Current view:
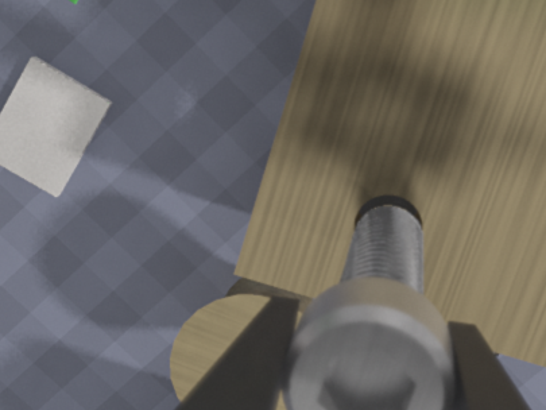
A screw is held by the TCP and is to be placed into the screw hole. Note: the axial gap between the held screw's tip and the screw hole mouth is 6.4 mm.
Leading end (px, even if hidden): [388, 237]
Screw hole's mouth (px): [388, 227]
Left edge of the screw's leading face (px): [356, 237]
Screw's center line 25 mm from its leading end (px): [381, 283]
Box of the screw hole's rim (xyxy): [353, 194, 422, 260]
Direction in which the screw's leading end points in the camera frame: [0.05, -0.17, 0.98]
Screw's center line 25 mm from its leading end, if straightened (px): [388, 286]
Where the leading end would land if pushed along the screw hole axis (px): [388, 227]

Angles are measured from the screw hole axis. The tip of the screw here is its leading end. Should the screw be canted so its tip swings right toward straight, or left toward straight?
Left

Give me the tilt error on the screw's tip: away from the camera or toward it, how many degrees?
Away from the camera, 2°

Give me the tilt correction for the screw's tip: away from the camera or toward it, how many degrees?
Toward the camera, 2°
